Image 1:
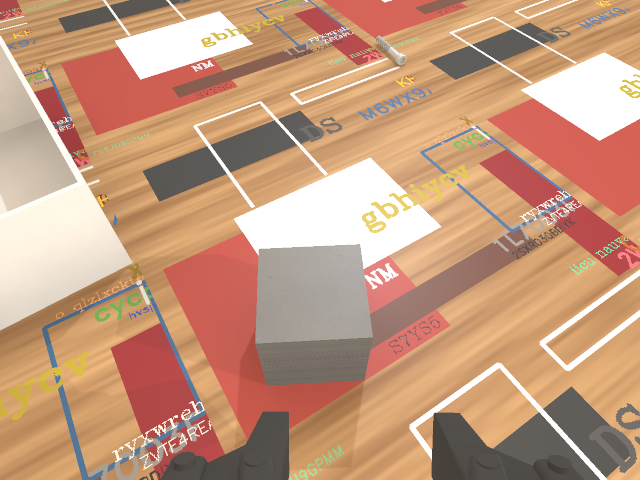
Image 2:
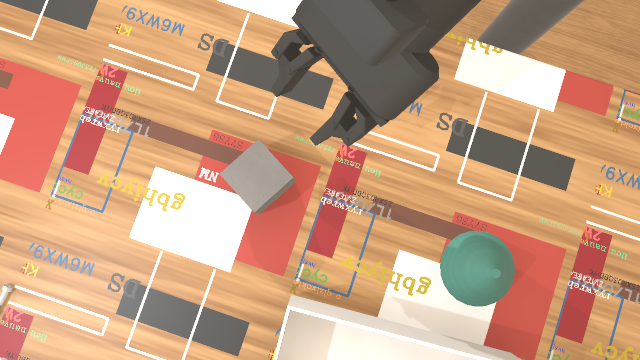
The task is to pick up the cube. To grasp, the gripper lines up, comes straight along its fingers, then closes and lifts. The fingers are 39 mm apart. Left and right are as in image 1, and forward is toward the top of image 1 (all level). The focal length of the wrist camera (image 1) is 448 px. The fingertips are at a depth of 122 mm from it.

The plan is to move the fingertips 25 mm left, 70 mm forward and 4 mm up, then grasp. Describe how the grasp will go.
The fingers miss it, and close on air.

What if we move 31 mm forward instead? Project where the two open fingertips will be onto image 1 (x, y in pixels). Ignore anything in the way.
(294, 339) and (418, 340)
